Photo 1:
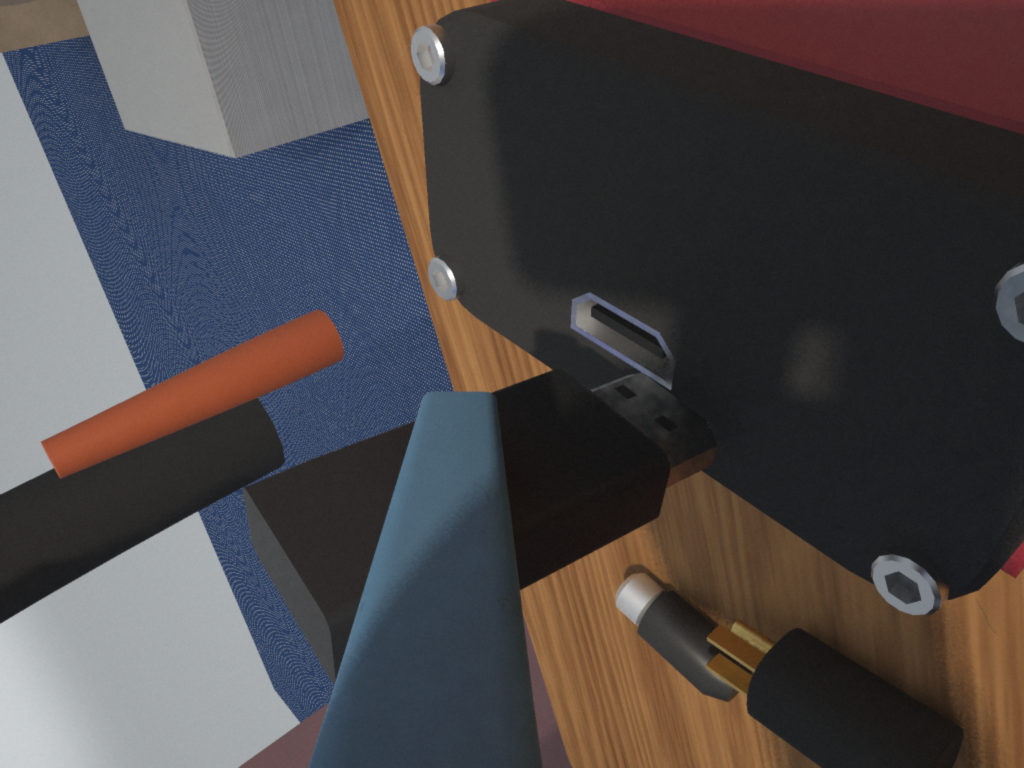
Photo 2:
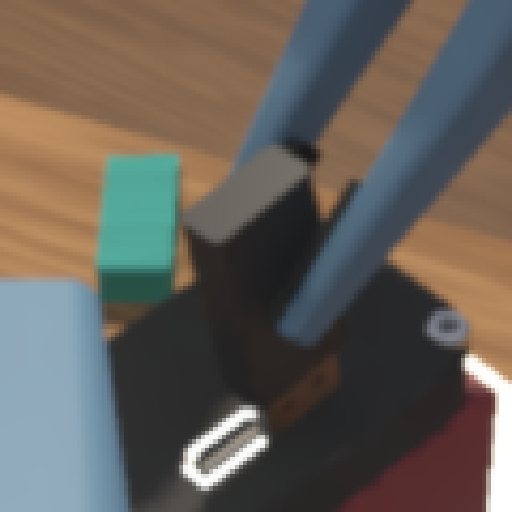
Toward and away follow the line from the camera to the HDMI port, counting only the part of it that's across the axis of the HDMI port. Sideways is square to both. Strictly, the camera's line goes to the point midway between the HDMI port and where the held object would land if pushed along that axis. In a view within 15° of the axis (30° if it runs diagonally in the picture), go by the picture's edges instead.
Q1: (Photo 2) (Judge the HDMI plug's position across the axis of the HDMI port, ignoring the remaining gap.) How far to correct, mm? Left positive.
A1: 9.9 mm
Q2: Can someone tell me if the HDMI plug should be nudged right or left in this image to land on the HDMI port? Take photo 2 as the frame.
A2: It should be nudged left.
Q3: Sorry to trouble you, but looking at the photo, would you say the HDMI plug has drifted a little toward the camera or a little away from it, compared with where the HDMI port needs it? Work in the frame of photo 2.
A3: away
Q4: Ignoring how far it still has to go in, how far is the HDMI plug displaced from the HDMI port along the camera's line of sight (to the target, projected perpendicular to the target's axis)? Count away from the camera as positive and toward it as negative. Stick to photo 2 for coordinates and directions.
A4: +4.5 mm
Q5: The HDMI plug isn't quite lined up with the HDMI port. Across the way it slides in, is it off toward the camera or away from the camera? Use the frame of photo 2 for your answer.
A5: away
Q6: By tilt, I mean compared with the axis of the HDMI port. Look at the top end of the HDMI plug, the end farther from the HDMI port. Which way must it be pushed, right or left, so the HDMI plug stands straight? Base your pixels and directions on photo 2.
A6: Right
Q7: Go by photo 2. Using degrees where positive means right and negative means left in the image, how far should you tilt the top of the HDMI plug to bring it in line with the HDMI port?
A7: 8°
